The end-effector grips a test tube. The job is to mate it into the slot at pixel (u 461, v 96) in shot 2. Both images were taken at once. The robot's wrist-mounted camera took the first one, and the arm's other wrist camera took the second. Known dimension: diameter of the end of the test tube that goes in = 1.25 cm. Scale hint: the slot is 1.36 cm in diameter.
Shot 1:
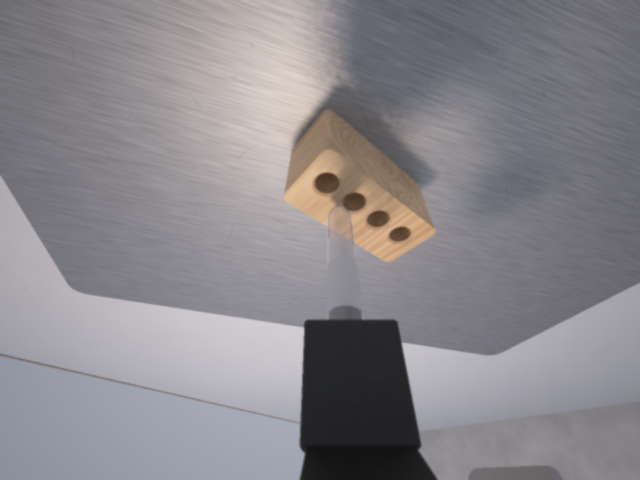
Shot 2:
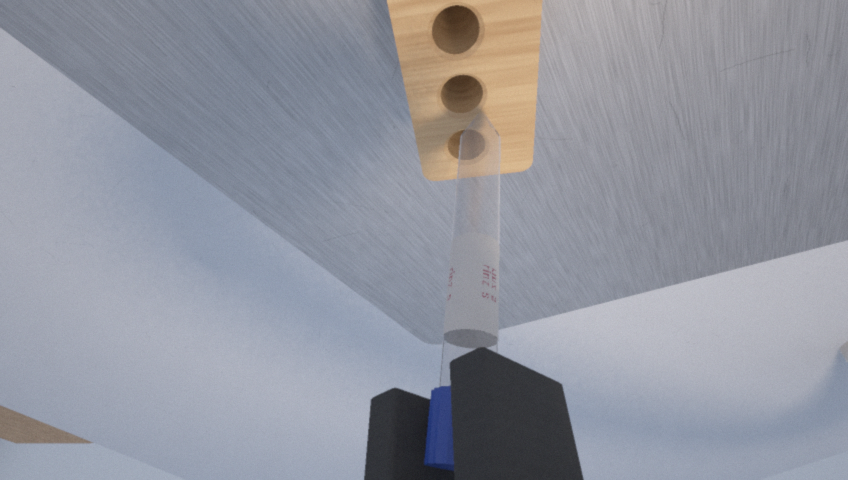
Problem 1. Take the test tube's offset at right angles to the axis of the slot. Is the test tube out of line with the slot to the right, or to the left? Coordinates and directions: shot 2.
right
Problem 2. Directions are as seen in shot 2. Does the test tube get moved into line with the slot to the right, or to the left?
left
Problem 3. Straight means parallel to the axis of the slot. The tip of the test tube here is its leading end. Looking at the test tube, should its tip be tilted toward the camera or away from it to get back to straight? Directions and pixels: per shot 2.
away
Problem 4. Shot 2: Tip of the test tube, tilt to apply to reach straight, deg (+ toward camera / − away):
-6°
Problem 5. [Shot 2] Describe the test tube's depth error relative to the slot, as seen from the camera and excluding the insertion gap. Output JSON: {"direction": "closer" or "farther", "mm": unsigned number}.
{"direction": "farther", "mm": 6.9}
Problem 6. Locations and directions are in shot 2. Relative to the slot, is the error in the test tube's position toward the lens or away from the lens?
Away from the lens
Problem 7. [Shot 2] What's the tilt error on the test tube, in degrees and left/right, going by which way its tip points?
7° right
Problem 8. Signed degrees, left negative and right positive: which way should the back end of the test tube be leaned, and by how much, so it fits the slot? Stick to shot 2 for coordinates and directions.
+7°
